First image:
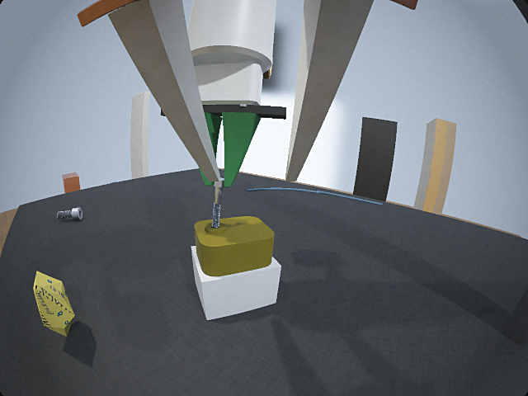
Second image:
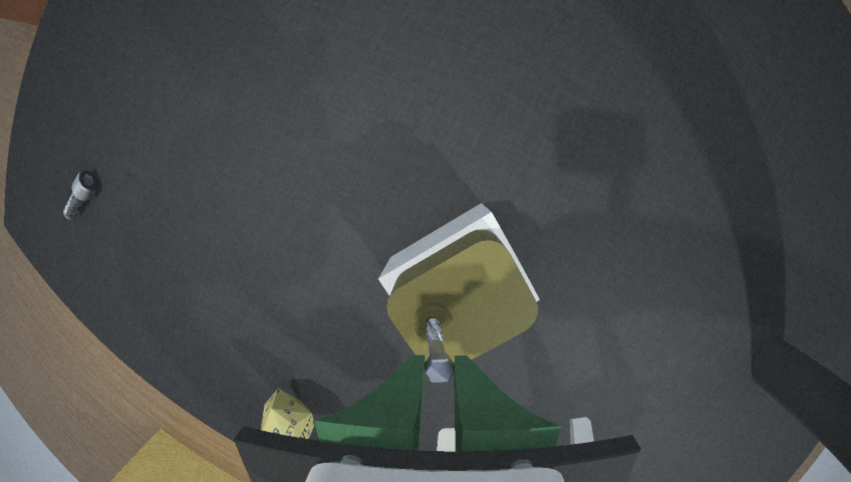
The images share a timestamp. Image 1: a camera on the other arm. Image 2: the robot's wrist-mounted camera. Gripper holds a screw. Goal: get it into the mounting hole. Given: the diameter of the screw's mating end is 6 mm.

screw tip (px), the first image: x=215, y=226
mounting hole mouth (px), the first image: x=215, y=226
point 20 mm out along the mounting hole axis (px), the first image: x=215, y=202
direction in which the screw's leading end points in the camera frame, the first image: [-0.16, 0.94, 0.29]
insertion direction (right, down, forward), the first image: [-0.07, 0.96, 0.29]
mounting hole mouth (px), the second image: x=432, y=323
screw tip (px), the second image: x=432, y=324
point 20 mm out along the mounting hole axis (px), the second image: x=431, y=346
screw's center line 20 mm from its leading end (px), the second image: x=436, y=346
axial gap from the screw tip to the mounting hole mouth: 0.4 mm
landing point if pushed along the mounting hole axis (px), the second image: x=432, y=323
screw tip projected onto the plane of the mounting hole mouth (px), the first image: x=215, y=226
